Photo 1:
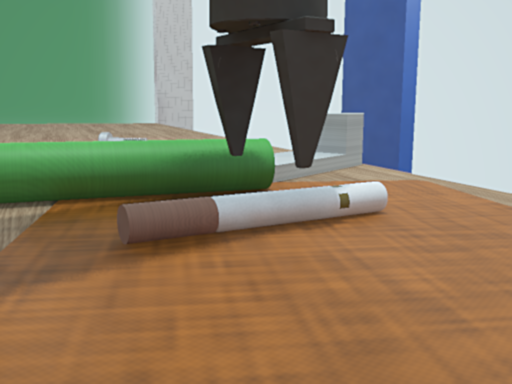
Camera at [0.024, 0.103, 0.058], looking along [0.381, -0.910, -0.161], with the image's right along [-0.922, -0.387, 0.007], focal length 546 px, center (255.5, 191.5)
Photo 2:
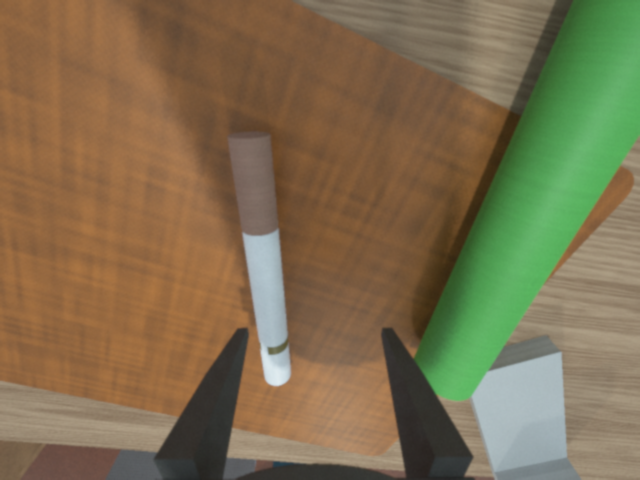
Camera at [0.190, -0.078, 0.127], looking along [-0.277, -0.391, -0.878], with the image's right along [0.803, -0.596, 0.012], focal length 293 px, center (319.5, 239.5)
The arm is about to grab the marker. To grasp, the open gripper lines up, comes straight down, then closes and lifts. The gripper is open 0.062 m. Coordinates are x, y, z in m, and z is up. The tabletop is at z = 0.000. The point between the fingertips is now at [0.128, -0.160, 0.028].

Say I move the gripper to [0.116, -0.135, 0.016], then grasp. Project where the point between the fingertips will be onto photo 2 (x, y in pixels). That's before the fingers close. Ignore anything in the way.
[263, 294]

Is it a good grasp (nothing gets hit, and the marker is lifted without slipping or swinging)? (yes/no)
no

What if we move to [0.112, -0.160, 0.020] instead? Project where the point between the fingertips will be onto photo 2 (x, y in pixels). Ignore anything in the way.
[289, 334]

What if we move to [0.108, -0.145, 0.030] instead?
[260, 336]

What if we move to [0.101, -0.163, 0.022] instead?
[276, 350]
